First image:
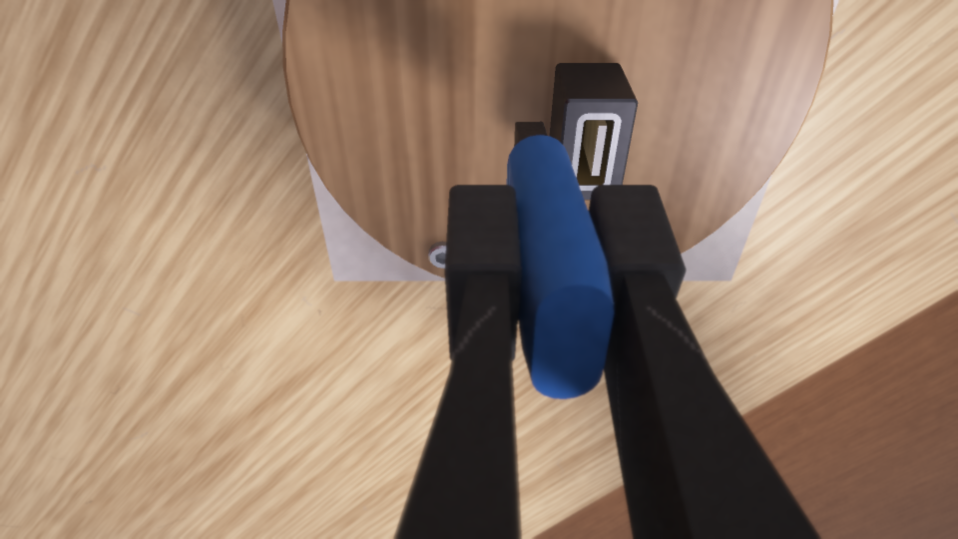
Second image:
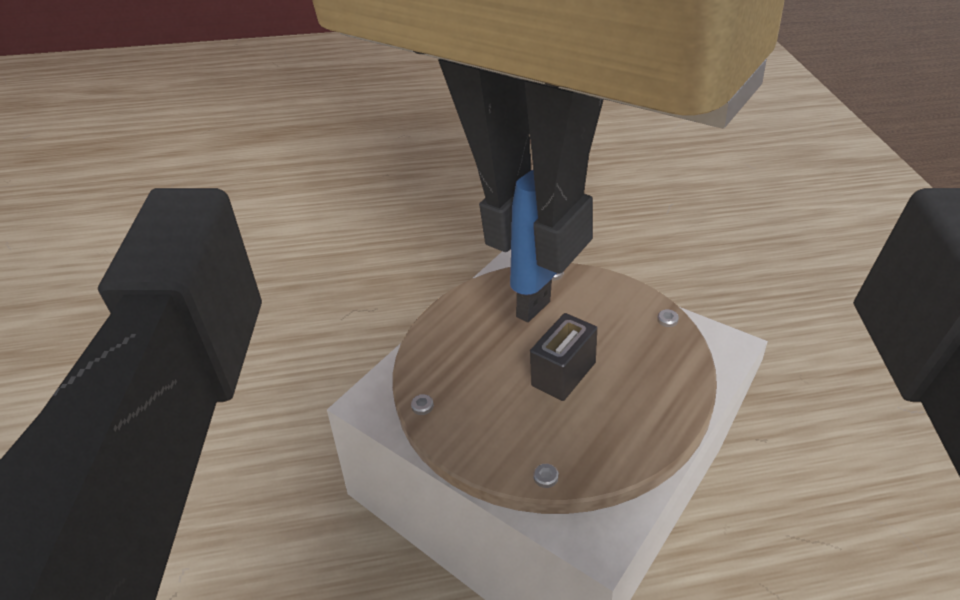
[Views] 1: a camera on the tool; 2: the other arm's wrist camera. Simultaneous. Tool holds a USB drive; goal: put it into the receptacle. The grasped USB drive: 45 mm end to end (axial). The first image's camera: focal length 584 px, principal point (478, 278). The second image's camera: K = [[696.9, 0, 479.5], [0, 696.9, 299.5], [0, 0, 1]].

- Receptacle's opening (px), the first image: (594, 153)
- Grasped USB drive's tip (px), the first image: (527, 156)
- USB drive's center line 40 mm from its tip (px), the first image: (563, 317)
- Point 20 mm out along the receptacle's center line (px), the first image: (614, 223)
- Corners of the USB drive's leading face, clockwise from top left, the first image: (514, 121), (543, 120), (538, 188), (512, 189)
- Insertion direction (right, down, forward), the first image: [0.00, -0.66, 0.75]
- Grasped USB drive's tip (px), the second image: (533, 309)
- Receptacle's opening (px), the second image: (564, 337)
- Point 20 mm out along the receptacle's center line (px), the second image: (564, 285)
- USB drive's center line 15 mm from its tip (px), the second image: (535, 269)
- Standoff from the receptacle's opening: 3.9 mm
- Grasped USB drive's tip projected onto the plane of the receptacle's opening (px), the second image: (533, 319)
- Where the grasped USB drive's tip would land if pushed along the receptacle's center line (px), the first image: (525, 144)

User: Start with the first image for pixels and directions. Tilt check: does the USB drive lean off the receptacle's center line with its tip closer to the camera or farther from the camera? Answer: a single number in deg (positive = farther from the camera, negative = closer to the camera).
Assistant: 4

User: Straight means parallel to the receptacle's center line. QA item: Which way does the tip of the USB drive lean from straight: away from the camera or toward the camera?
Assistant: The tip leans 4° away from the camera.

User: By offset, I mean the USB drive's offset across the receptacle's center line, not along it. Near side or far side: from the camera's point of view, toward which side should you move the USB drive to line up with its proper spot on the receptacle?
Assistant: Far side

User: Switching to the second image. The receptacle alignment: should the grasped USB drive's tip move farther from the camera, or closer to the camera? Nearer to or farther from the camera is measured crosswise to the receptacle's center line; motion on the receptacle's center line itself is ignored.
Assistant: Closer

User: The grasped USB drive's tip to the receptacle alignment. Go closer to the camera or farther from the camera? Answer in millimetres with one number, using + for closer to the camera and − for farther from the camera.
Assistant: 8.0
